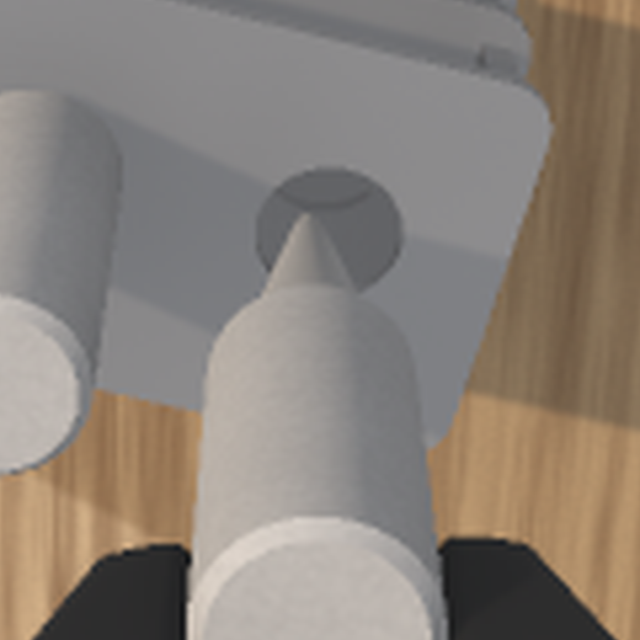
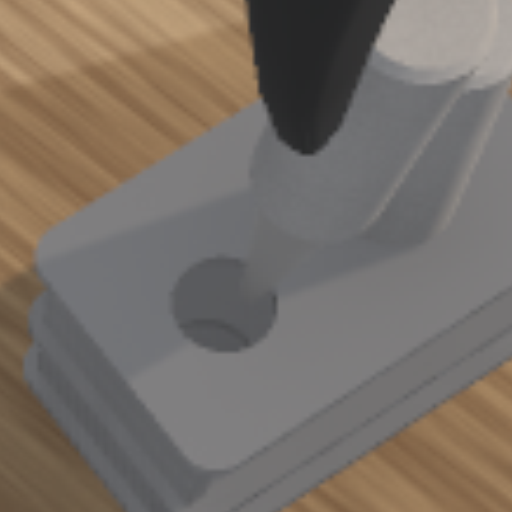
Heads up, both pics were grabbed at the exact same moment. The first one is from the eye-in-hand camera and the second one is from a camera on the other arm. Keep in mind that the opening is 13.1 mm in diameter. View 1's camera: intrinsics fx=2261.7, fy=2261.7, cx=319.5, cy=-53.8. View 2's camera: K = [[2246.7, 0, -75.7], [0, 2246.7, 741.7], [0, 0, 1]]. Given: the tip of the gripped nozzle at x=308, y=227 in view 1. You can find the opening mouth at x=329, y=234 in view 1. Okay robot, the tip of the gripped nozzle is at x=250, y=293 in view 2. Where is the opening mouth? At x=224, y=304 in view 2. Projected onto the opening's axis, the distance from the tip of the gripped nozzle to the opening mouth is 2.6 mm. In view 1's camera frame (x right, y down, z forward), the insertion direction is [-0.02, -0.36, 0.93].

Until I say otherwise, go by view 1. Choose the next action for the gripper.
Tilt the gripped nozzle's rear end 7 deg away from the camera, pivoting on its tip. Shift the gripped nozzle 1.8 mm right and 2.2 mm away from the camera. Then slide it straight in.
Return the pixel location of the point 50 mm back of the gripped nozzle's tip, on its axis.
x=314, y=510
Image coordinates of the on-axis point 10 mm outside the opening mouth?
x=331, y=291
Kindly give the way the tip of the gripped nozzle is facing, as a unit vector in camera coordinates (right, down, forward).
[-0.01, -0.25, 0.97]
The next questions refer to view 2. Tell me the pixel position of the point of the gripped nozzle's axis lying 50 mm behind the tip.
x=371, y=89
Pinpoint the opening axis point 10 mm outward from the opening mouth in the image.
x=235, y=264
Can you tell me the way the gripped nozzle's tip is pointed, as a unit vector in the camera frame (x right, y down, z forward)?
[-0.10, 0.22, 0.97]
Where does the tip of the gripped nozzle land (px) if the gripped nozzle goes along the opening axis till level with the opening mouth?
x=247, y=304
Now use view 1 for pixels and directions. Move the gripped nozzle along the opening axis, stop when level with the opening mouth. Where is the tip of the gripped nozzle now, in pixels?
x=307, y=212
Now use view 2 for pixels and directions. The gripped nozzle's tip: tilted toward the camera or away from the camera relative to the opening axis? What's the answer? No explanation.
away
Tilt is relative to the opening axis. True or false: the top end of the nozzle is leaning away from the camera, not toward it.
False
